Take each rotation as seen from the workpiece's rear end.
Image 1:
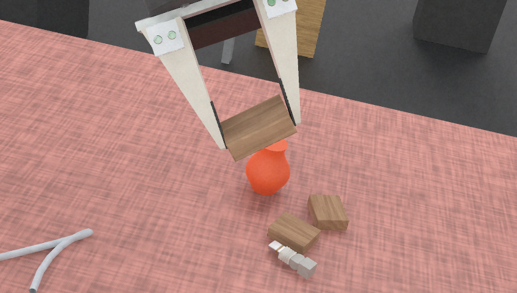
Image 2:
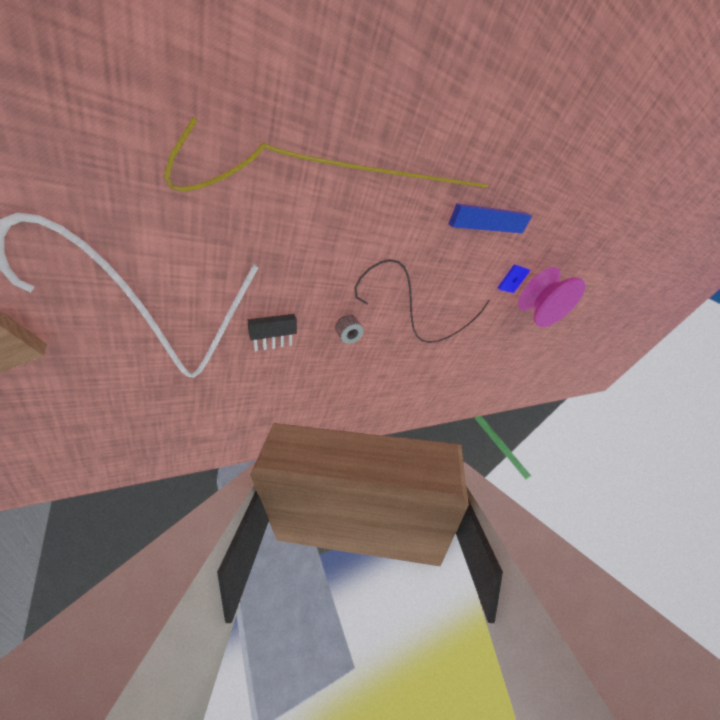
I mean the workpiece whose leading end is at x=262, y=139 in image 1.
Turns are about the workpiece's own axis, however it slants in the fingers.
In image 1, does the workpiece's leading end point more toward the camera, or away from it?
Toward
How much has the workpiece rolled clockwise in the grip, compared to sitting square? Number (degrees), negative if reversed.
8
